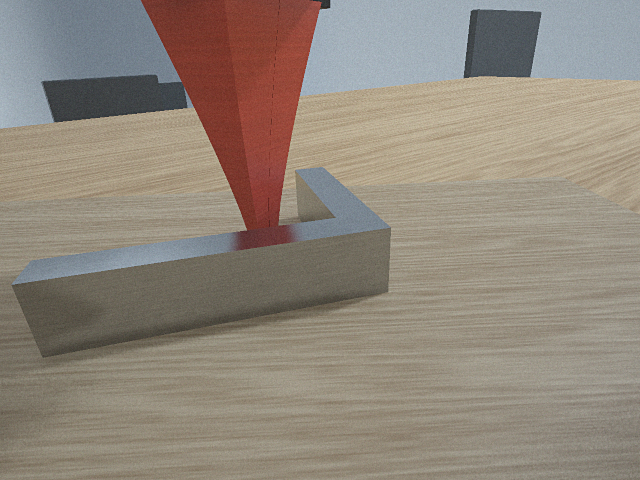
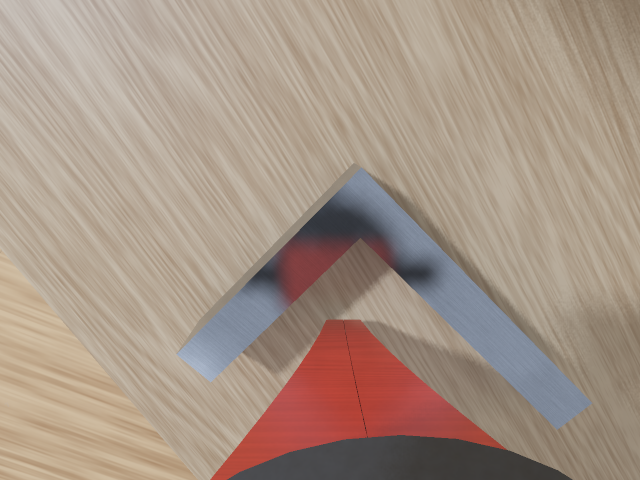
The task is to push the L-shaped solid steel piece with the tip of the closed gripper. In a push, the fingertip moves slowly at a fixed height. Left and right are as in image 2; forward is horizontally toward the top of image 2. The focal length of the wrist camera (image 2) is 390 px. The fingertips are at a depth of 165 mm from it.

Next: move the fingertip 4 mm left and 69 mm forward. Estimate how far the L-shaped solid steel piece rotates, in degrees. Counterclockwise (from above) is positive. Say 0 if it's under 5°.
-25

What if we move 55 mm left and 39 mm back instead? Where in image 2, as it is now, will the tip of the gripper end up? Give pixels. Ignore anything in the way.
[218, 405]
